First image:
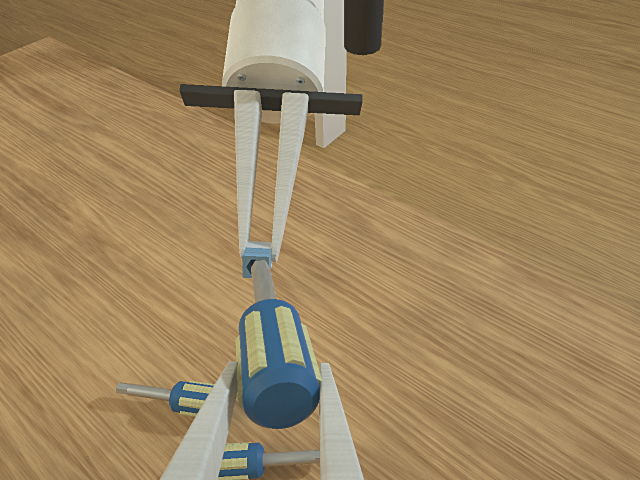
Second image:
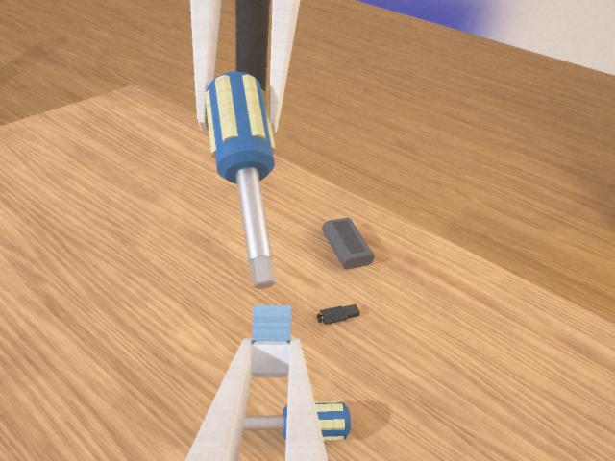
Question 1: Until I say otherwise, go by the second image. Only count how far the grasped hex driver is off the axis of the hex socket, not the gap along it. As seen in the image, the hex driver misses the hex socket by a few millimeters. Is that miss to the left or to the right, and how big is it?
To the left, 3.3 mm
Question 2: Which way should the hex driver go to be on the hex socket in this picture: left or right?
right
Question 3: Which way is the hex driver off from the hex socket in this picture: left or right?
left
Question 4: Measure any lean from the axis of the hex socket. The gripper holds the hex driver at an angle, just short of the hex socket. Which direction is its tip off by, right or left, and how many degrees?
Right, 10.2 degrees
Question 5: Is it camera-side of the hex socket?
Yes.
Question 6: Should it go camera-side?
No.
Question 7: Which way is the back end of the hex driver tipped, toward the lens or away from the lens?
Away from the lens
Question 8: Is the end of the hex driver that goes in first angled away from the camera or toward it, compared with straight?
toward
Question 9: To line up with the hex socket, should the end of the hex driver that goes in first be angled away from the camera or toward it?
away
